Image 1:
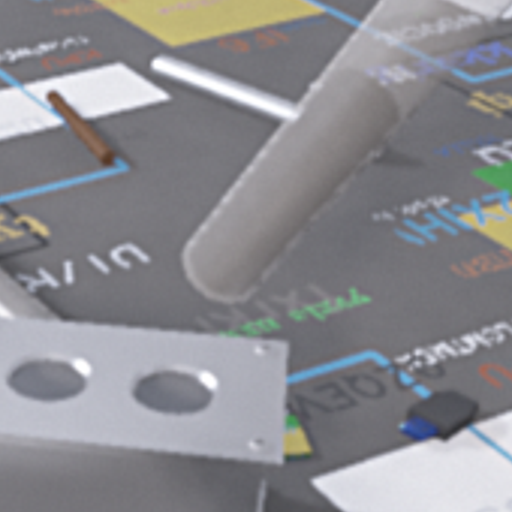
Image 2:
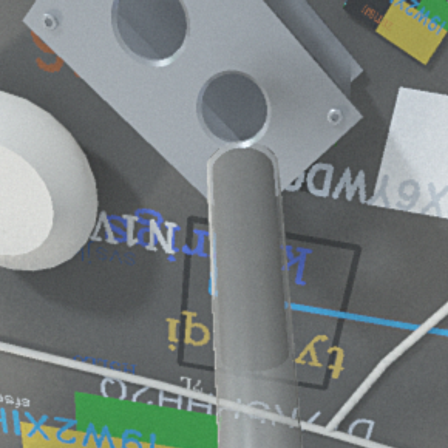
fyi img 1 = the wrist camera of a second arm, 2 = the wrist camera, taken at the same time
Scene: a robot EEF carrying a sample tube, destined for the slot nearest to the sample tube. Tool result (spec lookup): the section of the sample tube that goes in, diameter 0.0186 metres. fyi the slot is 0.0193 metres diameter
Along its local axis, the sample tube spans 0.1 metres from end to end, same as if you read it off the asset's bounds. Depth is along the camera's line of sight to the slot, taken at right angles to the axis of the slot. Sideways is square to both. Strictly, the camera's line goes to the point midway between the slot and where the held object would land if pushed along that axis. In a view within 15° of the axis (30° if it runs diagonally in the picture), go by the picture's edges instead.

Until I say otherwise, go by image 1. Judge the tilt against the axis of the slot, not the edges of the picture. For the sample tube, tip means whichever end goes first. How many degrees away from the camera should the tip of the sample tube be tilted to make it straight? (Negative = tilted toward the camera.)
-14°
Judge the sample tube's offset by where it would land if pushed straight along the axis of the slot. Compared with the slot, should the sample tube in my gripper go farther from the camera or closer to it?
It should go closer to the camera.
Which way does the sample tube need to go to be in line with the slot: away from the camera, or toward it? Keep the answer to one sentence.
It needs to go toward the camera.
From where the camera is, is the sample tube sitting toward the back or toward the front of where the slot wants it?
back
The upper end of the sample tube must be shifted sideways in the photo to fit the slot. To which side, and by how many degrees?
Left, 25°
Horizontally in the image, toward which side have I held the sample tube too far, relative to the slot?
The right.
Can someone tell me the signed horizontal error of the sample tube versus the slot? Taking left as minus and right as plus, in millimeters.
+6.7 mm
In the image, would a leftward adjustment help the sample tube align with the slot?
Yes
